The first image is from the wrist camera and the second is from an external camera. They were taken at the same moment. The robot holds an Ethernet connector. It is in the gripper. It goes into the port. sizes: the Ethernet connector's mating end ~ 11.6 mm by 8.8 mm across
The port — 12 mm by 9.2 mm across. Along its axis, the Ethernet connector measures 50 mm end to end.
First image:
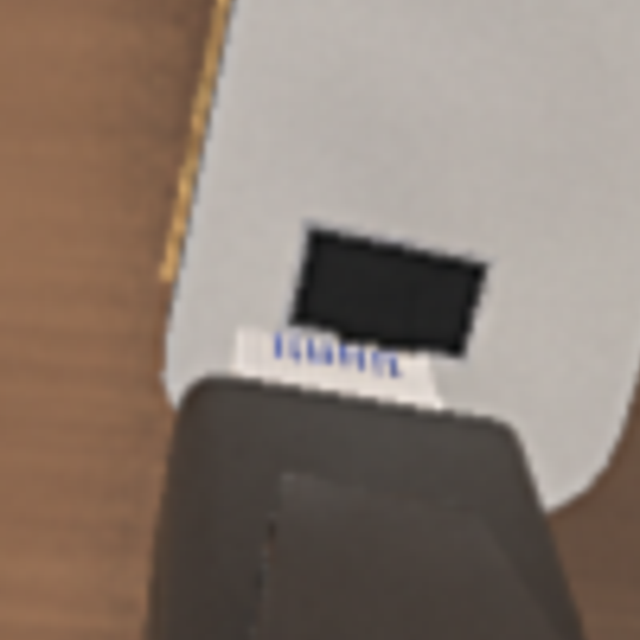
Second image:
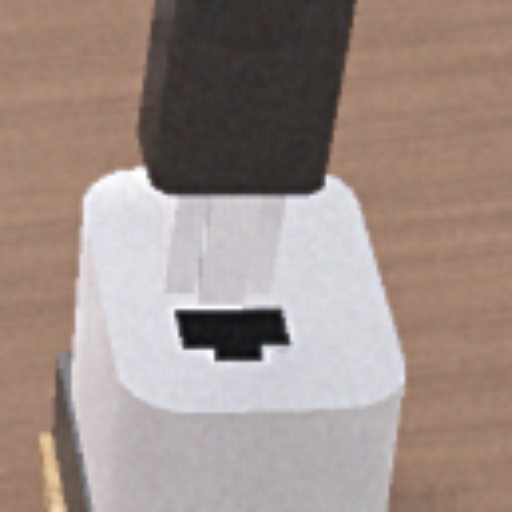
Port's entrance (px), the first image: (388, 294)
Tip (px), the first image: (323, 390)
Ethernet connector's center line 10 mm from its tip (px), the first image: (331, 461)
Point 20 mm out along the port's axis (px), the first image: (400, 414)
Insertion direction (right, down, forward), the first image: [0.00, -0.41, 0.91]
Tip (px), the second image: (211, 276)
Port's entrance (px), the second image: (232, 328)
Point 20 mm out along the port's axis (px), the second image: (248, 180)
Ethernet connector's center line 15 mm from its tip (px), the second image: (229, 162)
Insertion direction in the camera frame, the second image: [-0.01, 0.77, 0.64]
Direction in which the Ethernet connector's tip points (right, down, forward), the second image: [-0.06, 0.77, 0.64]
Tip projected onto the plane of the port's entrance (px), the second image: (204, 349)
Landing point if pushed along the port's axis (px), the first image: (323, 332)
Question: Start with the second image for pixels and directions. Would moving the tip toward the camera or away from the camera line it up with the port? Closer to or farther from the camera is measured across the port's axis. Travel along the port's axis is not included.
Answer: Away
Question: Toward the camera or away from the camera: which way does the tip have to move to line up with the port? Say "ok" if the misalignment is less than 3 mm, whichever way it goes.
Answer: Away
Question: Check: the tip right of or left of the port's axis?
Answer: Left
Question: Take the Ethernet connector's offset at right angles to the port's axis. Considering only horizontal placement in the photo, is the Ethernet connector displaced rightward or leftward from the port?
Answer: It's displaced leftward.
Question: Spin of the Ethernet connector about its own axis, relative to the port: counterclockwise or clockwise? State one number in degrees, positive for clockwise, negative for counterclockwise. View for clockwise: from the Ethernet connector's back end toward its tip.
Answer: -1
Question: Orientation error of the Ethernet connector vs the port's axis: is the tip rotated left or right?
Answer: Left
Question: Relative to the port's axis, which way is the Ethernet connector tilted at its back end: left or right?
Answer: Right
